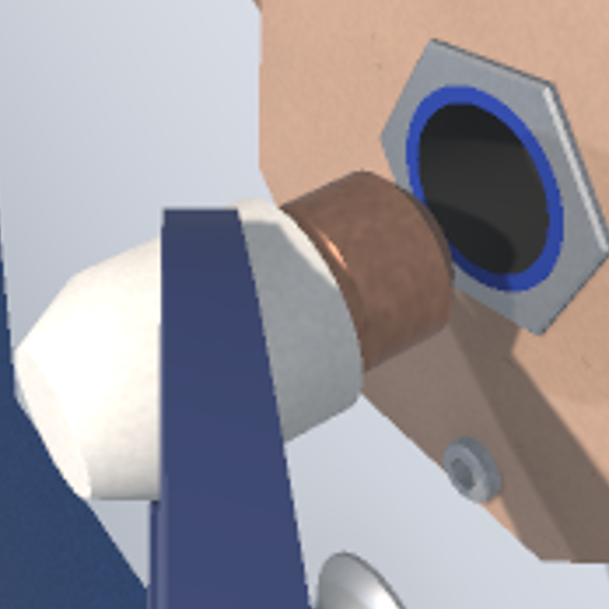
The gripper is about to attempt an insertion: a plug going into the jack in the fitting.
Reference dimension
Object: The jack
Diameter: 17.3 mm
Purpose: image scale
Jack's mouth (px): (479, 189)
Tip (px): (411, 243)
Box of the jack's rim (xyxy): [418, 102, 549, 275]
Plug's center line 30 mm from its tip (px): (137, 380)
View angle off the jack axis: 52 degrees
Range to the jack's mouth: 11.9 cm
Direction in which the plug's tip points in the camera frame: [0.86, -0.36, 0.36]
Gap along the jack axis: 0.0073 m
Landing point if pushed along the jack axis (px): (469, 218)
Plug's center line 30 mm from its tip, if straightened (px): (139, 363)
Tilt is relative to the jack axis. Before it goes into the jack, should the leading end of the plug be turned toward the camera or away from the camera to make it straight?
away
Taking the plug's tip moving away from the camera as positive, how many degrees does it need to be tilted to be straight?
4°
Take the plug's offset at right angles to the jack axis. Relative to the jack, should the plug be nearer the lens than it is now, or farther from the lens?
Nearer
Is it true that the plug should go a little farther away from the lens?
No
